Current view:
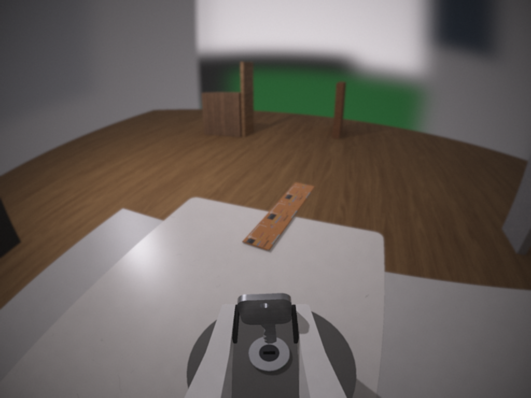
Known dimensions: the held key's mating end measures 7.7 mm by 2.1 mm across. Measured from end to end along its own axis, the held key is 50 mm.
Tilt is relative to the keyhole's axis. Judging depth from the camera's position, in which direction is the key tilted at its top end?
Toward the camera's position
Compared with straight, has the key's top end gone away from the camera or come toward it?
Toward
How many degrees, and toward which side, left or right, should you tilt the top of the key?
4 degrees, right
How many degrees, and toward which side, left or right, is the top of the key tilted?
4 degrees, left
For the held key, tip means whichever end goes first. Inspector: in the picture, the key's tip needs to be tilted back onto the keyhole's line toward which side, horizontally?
Left
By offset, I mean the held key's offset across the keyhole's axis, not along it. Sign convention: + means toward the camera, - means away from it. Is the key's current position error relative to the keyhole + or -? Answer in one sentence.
The error is +.
